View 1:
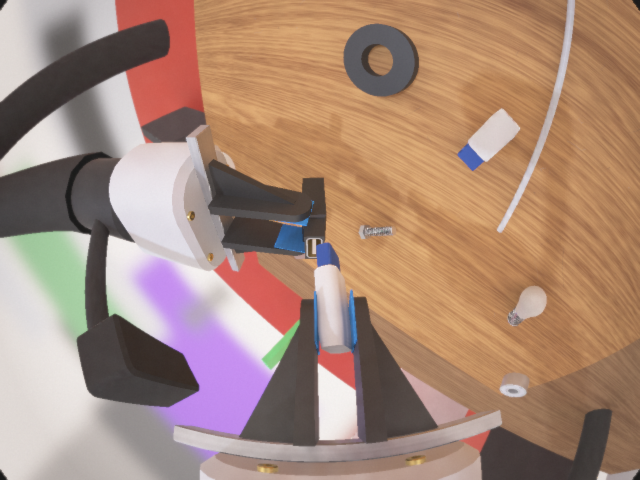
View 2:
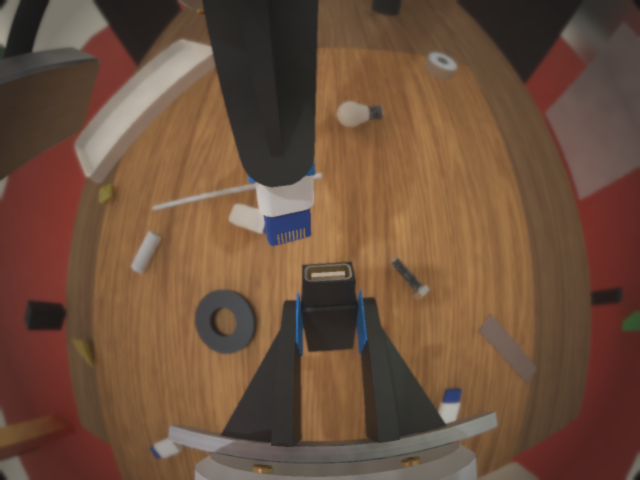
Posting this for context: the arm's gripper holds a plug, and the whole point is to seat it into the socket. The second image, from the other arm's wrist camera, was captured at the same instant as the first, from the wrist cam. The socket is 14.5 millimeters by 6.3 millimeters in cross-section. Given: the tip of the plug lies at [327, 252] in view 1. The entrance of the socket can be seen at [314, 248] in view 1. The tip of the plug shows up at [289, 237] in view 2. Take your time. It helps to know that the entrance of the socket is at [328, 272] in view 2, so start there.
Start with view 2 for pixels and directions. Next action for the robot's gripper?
Tilt the plug's back end 2 deg left, pivoting on its leading end. Roll it 22 deg clockwise, as seen from its back end. Shift the plug 11.8 mm right and 6.1 mm towards the camera. Then push it straight in.
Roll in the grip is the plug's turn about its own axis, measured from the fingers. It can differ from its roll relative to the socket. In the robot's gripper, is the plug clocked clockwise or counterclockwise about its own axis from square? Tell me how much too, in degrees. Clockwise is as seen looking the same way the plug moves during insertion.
Counterclockwise, 18 deg
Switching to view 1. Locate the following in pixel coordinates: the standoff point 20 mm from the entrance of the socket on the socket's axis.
[315, 284]
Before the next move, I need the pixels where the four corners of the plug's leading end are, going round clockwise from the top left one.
[314, 245], [329, 241], [339, 258], [326, 262]
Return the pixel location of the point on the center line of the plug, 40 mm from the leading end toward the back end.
[336, 346]
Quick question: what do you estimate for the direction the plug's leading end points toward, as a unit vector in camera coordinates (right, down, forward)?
[-0.06, -0.79, 0.61]
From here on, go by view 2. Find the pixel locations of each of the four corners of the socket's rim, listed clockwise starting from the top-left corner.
[306, 267], [348, 264], [350, 277], [306, 280]
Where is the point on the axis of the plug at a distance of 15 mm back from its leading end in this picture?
[285, 195]
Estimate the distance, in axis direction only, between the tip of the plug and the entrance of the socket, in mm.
11.7 mm
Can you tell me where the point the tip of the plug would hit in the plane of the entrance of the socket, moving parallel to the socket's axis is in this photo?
[292, 263]
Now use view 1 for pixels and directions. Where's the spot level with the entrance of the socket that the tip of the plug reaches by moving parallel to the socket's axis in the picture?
[326, 231]
